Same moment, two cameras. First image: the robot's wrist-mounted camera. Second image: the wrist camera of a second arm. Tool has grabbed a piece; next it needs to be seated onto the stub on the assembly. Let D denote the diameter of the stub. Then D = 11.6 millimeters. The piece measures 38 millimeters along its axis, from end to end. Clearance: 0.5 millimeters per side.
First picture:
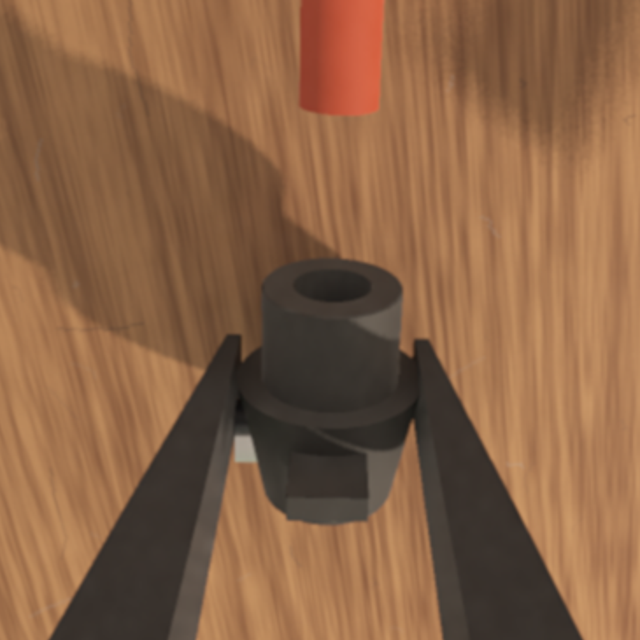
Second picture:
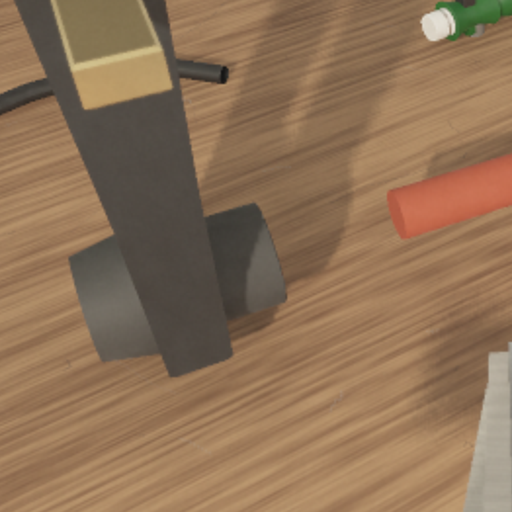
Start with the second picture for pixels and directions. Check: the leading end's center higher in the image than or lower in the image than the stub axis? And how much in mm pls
0.4 mm higher
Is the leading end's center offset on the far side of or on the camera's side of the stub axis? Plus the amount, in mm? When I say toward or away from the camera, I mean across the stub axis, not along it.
0.2 mm to the camera's side
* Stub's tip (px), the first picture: (338, 106)
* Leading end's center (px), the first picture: (332, 285)
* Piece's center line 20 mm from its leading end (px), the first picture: (329, 394)
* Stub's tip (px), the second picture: (396, 215)
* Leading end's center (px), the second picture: (270, 252)
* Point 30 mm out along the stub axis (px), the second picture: (264, 256)
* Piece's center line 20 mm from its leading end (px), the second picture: (175, 281)
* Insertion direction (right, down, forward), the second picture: [0.90, -0.28, 0.34]
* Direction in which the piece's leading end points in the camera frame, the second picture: [0.90, -0.28, 0.34]
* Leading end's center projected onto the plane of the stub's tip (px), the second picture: (396, 213)
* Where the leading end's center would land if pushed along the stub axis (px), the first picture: (337, 106)
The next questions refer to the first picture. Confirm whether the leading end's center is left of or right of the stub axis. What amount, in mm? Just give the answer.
0.2 mm left
